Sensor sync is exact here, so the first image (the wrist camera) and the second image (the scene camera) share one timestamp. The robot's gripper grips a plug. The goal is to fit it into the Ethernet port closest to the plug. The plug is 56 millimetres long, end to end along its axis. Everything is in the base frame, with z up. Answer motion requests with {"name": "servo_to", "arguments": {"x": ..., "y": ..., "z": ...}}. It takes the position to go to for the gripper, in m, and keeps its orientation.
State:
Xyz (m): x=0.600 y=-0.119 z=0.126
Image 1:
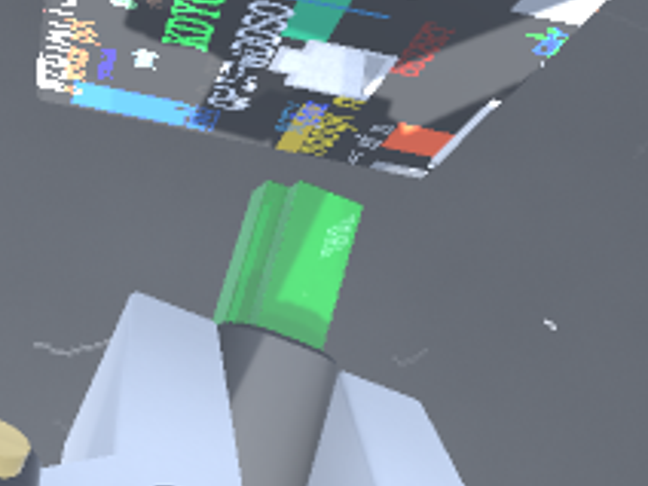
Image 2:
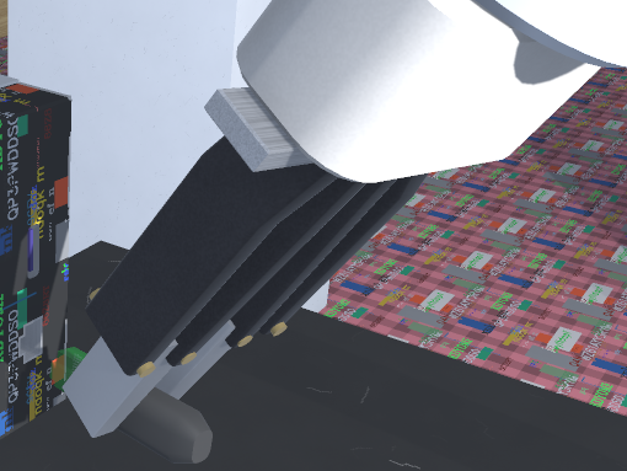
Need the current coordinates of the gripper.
x=0.600 y=-0.119 z=0.126
